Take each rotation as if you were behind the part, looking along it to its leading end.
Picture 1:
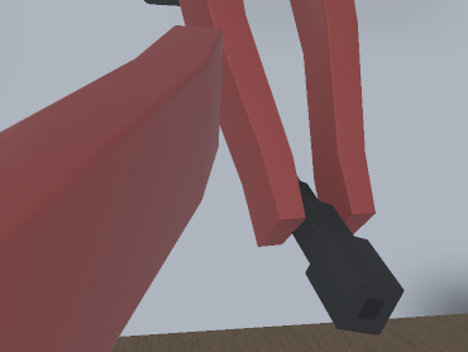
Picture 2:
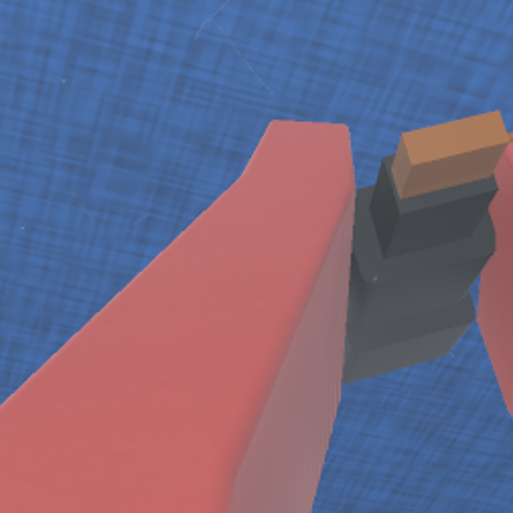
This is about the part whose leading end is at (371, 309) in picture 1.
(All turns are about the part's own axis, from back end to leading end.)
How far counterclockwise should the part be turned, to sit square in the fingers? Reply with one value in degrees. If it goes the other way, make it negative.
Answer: -18
